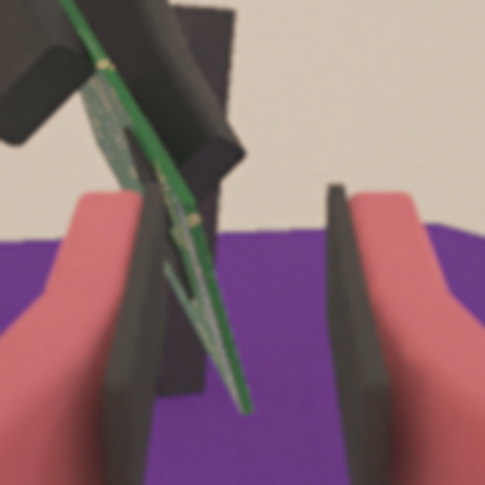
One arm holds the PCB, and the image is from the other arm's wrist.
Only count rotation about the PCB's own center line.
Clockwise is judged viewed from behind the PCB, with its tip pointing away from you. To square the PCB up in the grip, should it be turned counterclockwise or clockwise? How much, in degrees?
Clockwise, 32.1 degrees
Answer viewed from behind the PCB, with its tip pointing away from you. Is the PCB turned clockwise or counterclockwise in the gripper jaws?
Counterclockwise
